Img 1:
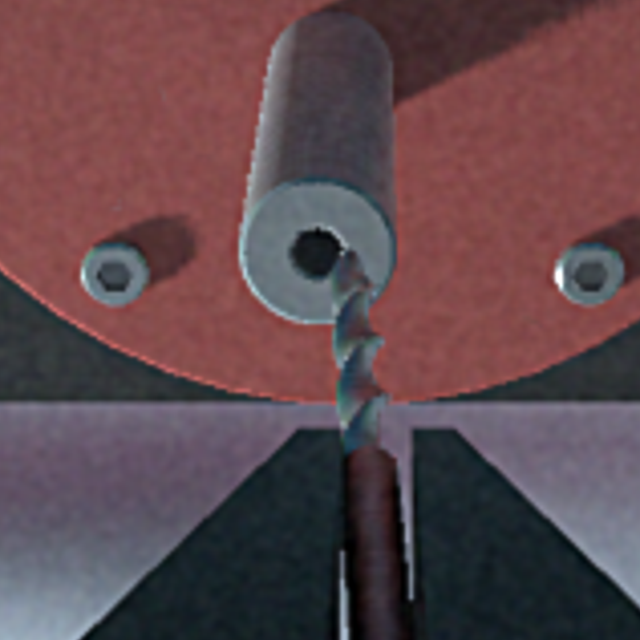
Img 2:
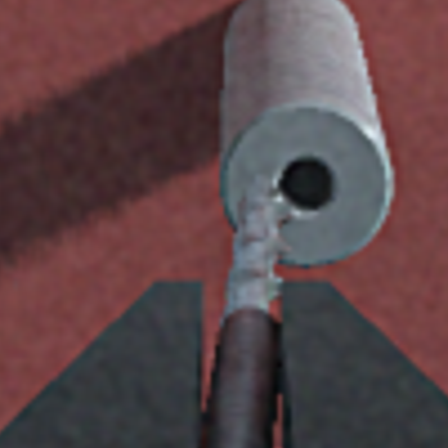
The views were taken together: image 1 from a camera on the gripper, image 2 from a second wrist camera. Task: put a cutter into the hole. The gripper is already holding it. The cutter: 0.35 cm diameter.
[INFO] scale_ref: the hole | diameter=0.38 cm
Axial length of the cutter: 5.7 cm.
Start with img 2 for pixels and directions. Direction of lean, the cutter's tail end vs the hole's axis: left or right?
left
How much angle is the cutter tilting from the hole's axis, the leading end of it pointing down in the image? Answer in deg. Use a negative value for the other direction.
1
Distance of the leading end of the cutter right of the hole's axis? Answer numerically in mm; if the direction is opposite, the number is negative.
-2.6
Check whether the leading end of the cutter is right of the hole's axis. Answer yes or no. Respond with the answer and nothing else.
no
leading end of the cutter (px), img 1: [352, 270]
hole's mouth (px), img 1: [317, 253]
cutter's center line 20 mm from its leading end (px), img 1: [362, 388]
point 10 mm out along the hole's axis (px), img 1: [314, 304]
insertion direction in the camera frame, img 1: [0.00, -0.39, 0.92]
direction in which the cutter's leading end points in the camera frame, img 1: [-0.04, -0.41, 0.91]
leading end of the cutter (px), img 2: [267, 199]
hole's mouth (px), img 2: [306, 186]
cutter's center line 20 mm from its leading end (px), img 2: [257, 280]
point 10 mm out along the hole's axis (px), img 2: [310, 225]
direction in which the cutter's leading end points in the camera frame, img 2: [0.04, -0.23, 0.97]
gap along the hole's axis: 3.4 mm
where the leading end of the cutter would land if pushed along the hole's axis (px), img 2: [267, 186]
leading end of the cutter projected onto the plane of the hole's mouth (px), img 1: [353, 253]
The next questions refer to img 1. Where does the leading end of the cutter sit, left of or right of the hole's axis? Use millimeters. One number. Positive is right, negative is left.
2.6
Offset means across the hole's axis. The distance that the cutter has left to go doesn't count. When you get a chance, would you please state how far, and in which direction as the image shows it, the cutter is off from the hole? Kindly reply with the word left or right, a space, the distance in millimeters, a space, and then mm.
right 2.6 mm
